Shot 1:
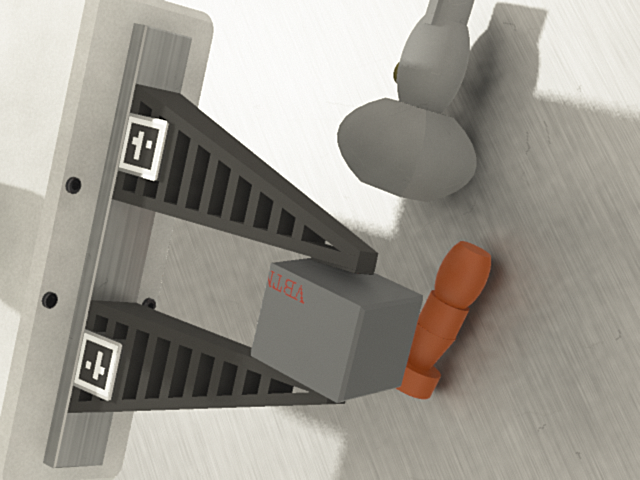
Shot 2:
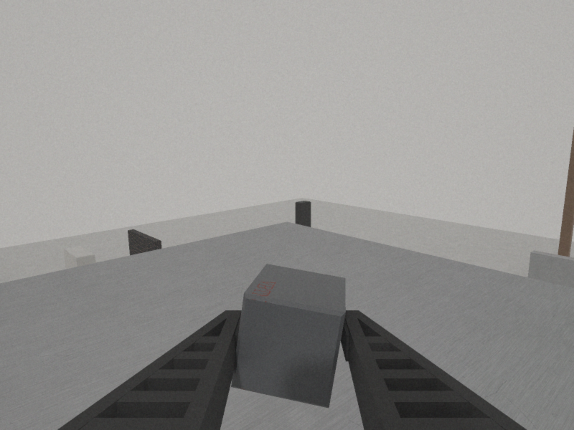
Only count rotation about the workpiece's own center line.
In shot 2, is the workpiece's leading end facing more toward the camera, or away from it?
Away
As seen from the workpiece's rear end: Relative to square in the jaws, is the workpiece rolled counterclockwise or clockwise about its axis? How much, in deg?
8.5 deg clockwise
